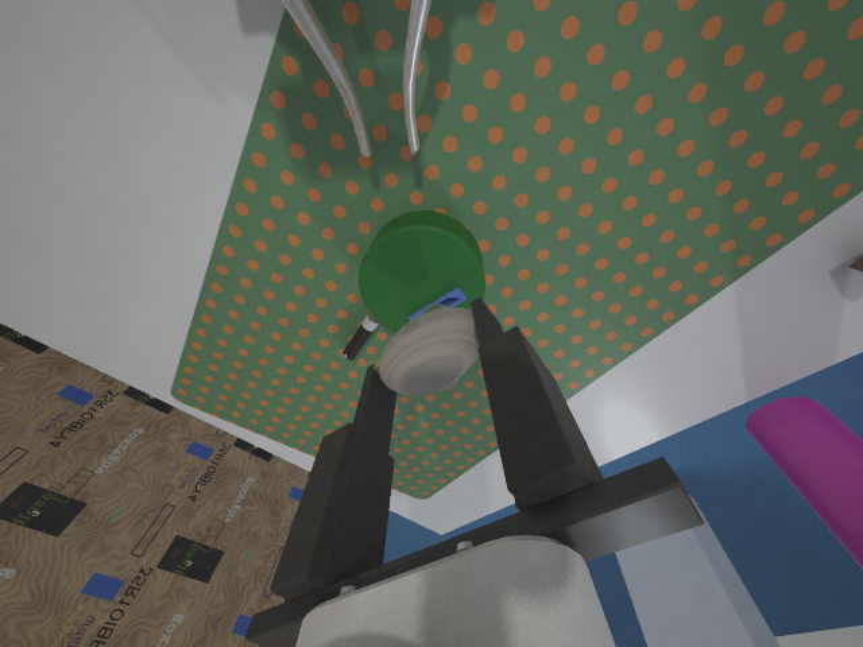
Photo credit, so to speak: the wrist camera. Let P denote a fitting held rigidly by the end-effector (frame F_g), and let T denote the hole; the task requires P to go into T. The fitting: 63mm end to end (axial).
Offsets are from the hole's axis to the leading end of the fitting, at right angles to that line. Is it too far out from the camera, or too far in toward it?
Too far in toward the camera, 3.8 mm.

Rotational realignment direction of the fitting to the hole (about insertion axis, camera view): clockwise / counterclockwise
counterclockwise

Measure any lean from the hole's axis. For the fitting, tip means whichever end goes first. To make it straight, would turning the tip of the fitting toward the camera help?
Yes

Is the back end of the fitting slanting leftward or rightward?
It slants rightward.

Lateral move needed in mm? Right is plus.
3.7 mm
